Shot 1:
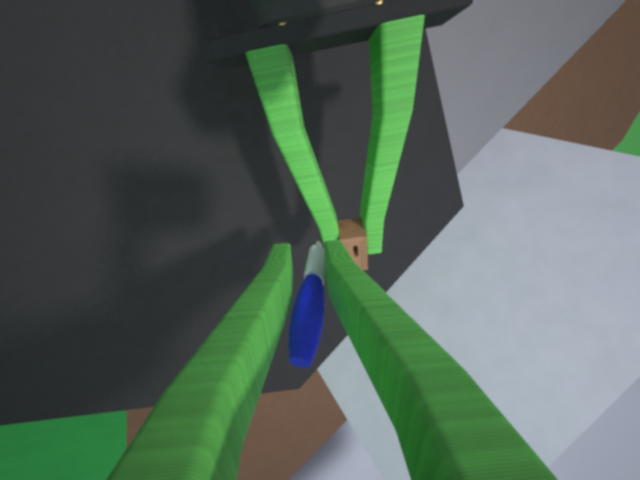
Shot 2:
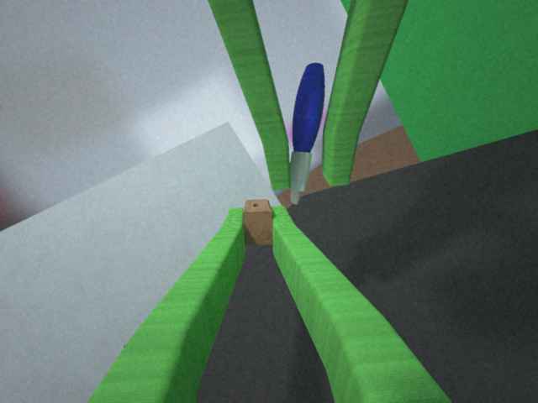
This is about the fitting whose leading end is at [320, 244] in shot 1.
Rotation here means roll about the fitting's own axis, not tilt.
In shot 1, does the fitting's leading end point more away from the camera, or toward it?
away
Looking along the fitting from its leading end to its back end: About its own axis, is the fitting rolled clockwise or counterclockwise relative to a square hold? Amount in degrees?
24 deg clockwise
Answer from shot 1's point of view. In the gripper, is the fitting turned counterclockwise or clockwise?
counterclockwise
